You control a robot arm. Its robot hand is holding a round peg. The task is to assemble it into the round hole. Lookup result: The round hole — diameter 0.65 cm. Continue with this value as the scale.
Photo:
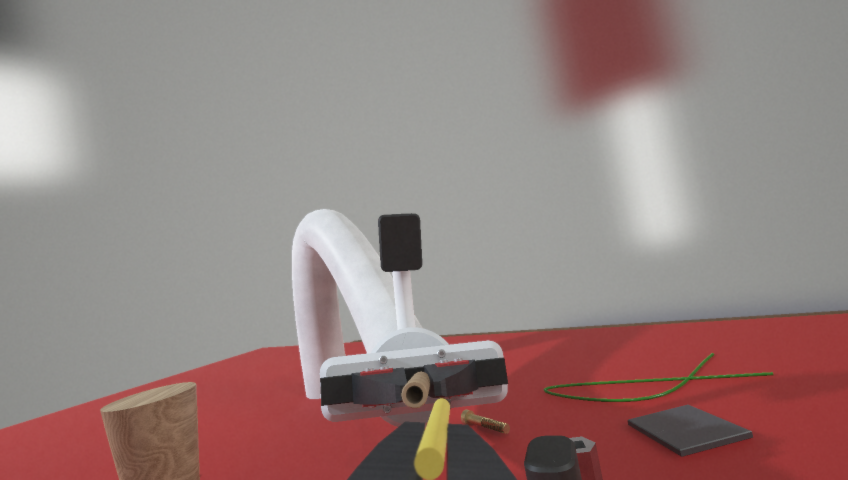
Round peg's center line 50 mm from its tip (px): (434, 439)
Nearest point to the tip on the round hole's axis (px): (413, 396)
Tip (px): (441, 407)
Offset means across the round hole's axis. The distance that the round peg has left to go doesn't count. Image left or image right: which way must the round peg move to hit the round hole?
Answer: Image left
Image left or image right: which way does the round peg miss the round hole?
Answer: Image right
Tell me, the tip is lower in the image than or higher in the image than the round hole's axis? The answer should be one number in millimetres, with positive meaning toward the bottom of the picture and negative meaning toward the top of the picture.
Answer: 3.6
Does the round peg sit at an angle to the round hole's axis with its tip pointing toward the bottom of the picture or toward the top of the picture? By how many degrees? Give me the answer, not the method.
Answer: Up, 1 degree
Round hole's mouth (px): (414, 394)
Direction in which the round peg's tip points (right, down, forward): [0.08, 0.23, 0.97]
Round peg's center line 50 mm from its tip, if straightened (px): (443, 435)
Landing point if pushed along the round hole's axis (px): (441, 405)
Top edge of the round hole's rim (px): (414, 385)
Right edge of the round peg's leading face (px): (449, 407)
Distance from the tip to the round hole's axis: 10.8 mm
